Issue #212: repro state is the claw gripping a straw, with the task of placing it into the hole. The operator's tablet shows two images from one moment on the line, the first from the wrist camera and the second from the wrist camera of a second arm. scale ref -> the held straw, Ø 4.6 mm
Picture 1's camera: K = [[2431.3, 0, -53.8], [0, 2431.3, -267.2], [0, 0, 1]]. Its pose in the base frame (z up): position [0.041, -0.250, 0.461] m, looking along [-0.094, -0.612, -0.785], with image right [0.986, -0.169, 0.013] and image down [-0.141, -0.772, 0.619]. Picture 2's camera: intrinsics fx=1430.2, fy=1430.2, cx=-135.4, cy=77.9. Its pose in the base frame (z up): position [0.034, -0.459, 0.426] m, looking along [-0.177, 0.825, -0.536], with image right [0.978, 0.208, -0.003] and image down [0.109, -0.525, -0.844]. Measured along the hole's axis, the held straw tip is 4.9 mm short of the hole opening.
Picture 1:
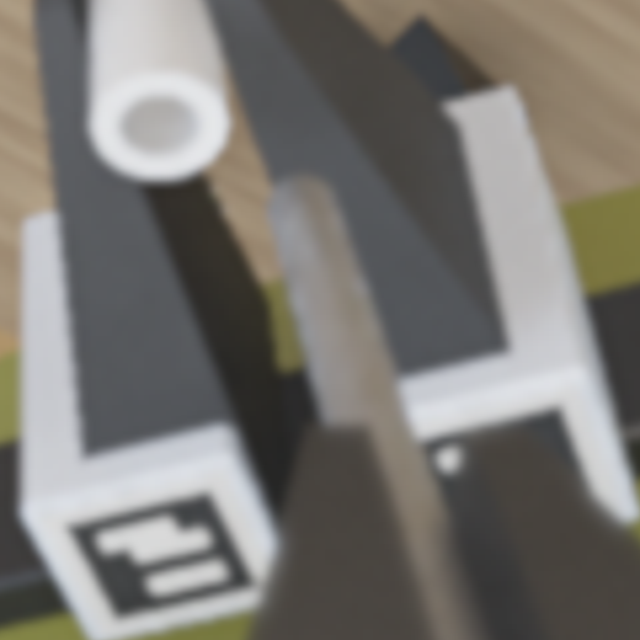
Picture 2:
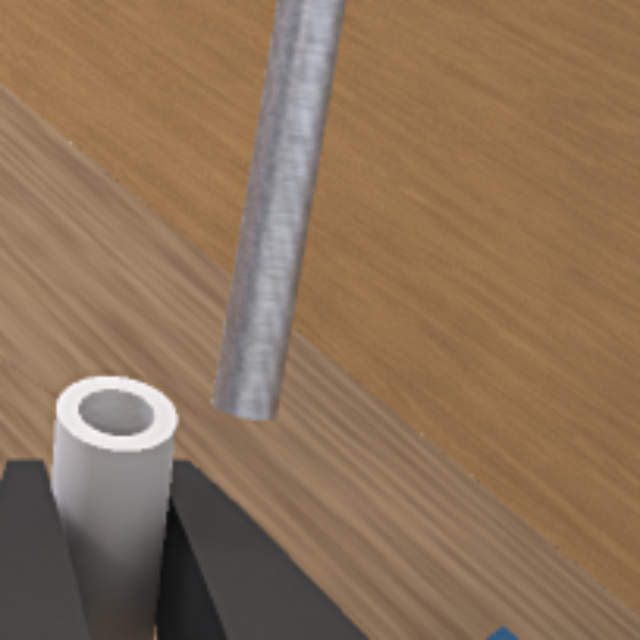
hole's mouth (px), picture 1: [159, 125]
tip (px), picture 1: [301, 208]
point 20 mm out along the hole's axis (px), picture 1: [172, 333]
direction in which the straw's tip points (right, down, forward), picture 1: [0.03, -0.17, 0.98]
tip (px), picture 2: [244, 409]
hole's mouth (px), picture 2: [116, 412]
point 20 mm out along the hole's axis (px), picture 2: [136, 183]
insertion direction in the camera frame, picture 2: [0.00, 0.91, 0.41]
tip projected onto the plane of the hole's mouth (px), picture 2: [237, 464]
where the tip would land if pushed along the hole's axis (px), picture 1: [294, 160]
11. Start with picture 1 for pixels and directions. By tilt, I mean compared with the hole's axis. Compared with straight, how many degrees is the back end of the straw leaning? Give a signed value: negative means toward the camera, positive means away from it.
-21°
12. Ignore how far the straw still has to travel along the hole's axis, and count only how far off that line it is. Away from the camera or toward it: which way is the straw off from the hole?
away
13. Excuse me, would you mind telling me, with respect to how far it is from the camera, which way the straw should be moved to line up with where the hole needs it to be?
Nearer the camera
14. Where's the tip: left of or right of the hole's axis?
right
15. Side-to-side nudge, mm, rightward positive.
-9 mm
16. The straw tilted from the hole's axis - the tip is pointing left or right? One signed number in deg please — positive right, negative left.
-3
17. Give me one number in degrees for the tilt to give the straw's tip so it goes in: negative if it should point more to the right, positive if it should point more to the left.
-3°
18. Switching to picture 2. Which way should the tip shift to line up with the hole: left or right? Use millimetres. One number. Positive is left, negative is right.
9
